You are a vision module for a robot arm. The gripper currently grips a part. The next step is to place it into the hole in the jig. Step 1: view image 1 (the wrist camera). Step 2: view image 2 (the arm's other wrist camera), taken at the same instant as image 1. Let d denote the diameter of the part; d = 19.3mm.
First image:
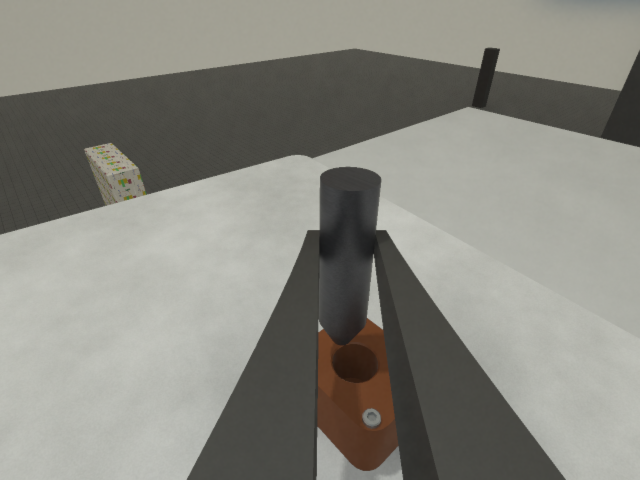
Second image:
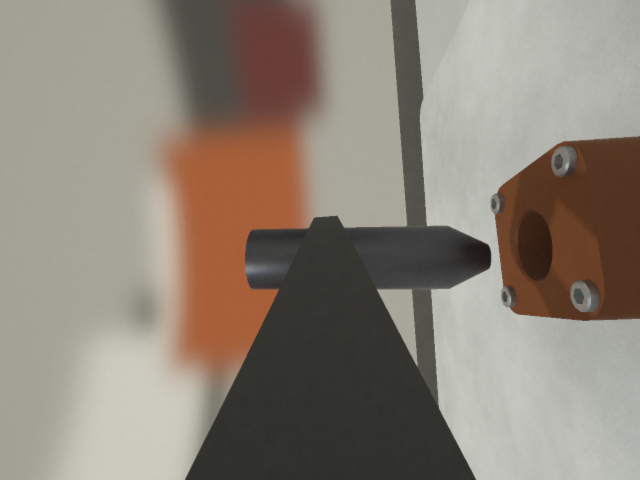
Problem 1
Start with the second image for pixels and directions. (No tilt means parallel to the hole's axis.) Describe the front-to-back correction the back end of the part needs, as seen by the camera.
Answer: Leaning toward the camera

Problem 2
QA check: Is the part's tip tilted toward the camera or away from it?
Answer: The tip is tilted 1.8° toward the camera.

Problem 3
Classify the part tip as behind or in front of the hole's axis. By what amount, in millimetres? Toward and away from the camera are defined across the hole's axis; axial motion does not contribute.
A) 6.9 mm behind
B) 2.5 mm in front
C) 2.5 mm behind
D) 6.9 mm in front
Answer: A

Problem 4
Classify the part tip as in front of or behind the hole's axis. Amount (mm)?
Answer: Behind, 6.9 mm

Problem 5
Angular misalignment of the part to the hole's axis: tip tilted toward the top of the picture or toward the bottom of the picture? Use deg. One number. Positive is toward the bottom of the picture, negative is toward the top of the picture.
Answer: 2.1

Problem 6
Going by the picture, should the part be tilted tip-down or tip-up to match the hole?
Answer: tip-up
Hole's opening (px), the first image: (355, 361)
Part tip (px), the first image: (341, 338)
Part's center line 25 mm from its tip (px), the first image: (343, 292)
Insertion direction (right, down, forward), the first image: [0.00, 0.82, 0.57]
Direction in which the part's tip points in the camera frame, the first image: [-0.01, 0.84, 0.54]
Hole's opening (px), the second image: (531, 246)
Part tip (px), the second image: (486, 256)
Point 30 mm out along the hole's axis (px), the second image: (422, 251)
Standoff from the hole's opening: 9.8 mm
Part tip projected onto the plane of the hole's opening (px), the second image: (520, 255)
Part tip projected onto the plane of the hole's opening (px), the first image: (340, 353)
